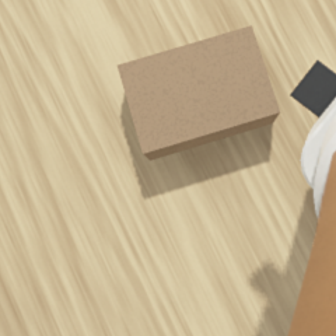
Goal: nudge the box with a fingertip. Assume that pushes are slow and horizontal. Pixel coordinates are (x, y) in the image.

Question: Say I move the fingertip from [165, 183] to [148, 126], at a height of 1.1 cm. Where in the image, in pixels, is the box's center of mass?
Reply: [198, 95]

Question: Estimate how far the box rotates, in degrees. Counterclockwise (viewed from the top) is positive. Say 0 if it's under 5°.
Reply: -26
